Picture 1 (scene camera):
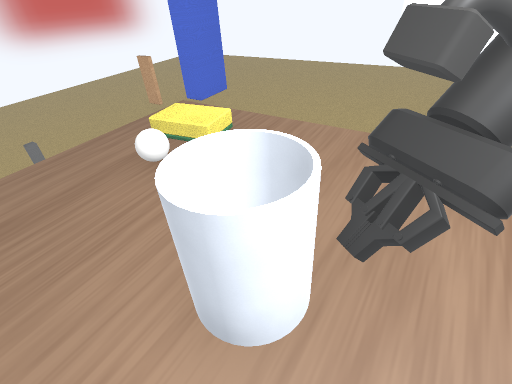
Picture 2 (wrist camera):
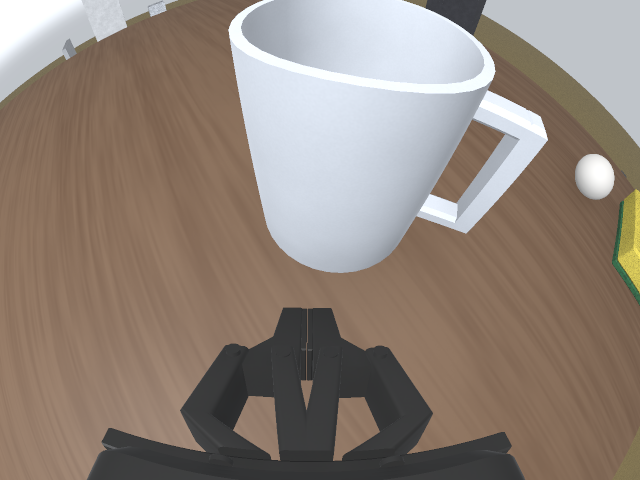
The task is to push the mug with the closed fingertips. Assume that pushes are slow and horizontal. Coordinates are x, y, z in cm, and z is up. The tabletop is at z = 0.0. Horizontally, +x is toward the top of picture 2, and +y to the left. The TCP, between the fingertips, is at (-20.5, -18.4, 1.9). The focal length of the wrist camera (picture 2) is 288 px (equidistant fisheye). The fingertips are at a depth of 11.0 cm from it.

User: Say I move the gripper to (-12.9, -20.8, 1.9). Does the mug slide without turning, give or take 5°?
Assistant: Yes
